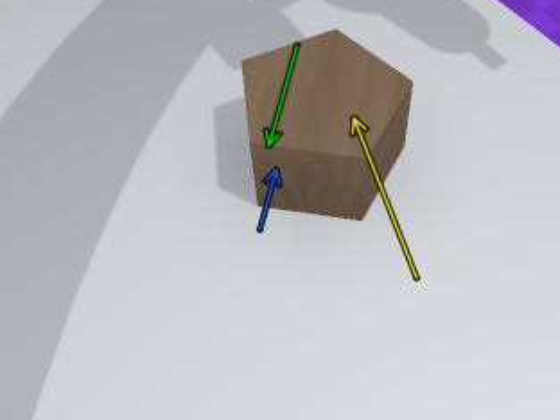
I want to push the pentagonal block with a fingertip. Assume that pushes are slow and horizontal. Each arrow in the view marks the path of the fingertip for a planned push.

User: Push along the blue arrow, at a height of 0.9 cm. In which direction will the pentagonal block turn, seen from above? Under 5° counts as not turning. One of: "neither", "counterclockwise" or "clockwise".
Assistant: clockwise
